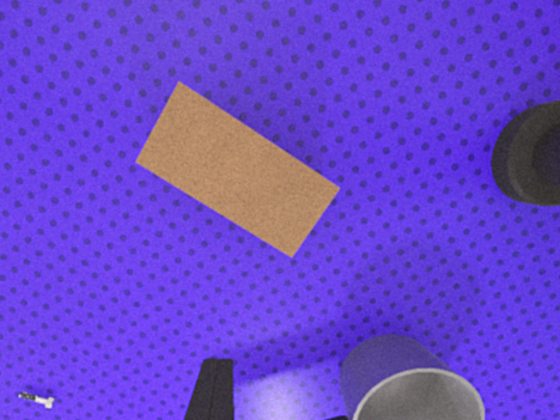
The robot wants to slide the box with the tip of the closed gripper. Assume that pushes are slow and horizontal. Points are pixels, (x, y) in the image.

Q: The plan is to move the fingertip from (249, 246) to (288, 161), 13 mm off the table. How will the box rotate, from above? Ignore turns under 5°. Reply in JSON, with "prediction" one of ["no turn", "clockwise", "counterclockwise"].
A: {"prediction": "counterclockwise"}

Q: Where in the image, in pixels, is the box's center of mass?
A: (240, 173)

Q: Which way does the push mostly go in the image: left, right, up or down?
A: up
